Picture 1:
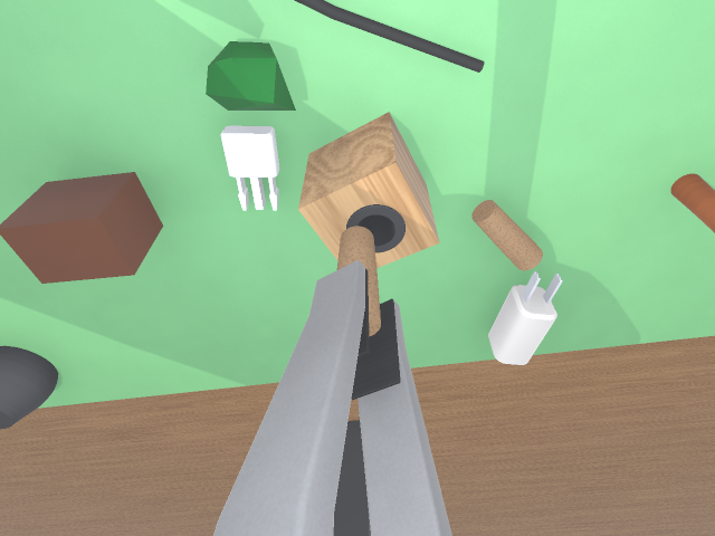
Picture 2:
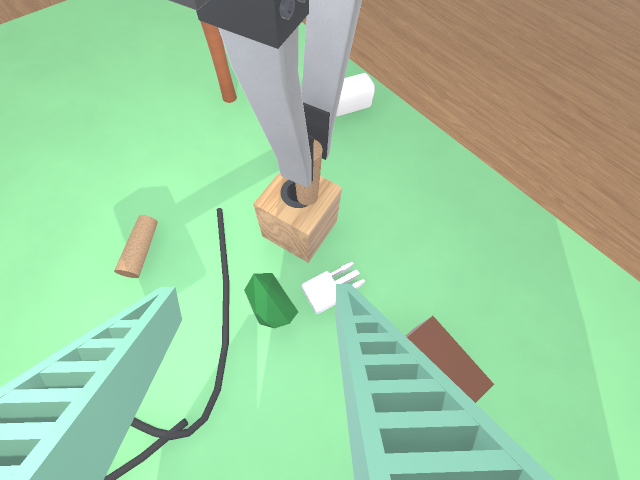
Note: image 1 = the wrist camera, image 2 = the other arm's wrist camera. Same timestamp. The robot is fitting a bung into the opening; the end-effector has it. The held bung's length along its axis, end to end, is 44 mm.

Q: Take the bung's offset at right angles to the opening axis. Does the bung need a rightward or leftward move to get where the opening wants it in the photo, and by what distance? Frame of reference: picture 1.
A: Rightward, 7.6 mm
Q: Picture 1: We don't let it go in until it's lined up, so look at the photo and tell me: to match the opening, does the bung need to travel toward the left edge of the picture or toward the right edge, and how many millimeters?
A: Toward the right edge, 7.6 mm
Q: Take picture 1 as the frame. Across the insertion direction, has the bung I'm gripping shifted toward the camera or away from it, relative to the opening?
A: It has shifted away from the camera.
